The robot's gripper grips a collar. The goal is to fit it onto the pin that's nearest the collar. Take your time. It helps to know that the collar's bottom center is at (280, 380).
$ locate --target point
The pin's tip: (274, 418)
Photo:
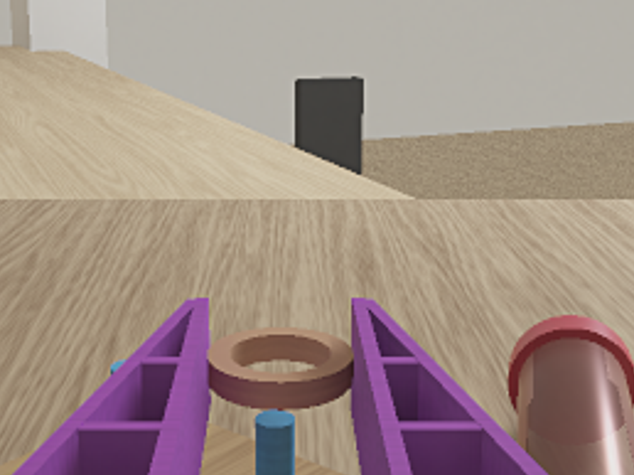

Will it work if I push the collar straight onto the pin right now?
Yes. It's lined up and straight, so push it straight on.
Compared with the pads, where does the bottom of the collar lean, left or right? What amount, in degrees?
0°
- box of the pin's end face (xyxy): [254, 409, 294, 427]
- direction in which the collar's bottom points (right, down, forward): [0.00, 0.97, 0.25]
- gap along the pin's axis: 7 mm
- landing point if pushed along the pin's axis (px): (280, 422)
